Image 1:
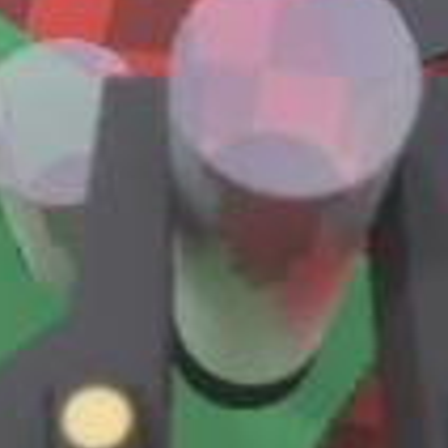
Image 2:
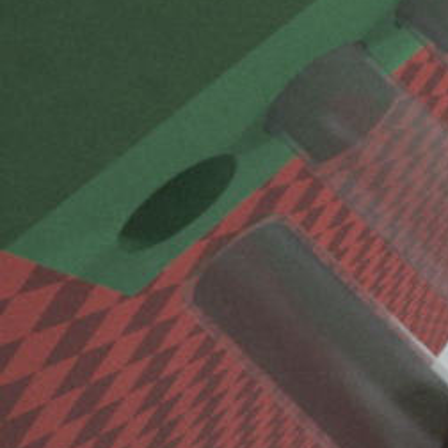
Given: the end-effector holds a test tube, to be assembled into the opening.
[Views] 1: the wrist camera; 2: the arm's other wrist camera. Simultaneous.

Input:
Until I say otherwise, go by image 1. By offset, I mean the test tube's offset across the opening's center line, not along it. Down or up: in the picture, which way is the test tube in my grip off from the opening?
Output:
up
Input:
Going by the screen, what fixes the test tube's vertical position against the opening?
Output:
Bring it lower
